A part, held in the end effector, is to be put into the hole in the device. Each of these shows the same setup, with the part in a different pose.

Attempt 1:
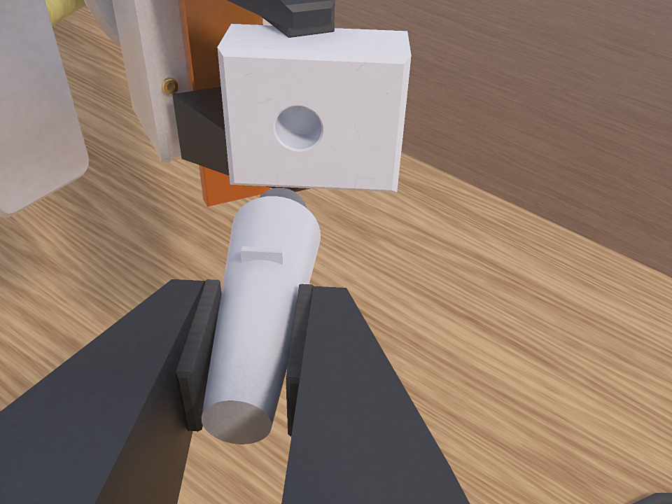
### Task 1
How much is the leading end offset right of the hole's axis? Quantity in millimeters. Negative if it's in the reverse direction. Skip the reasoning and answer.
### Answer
0.0
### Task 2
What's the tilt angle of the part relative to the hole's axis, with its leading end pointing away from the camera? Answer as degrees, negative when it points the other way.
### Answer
0
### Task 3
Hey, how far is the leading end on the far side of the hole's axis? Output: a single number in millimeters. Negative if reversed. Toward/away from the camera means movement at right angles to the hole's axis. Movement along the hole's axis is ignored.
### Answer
0.0
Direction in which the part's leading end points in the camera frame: [0.04, -0.61, 0.79]

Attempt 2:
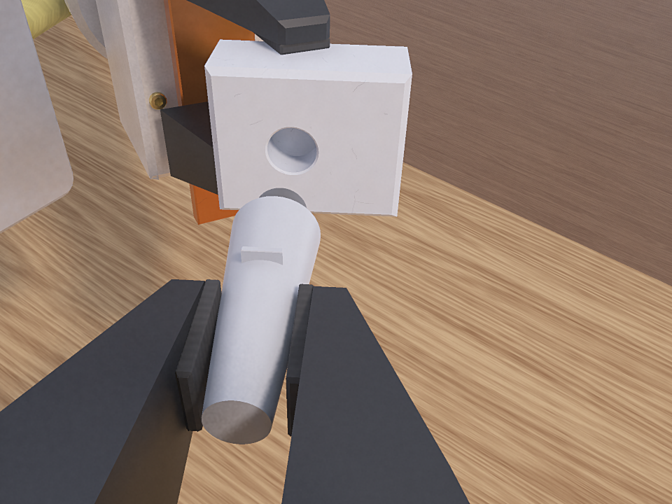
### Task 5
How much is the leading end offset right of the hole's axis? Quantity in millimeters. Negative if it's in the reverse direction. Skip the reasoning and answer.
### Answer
0.1
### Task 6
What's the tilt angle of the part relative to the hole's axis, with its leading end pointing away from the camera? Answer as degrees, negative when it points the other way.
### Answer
0
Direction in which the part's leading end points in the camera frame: [0.04, -0.61, 0.79]
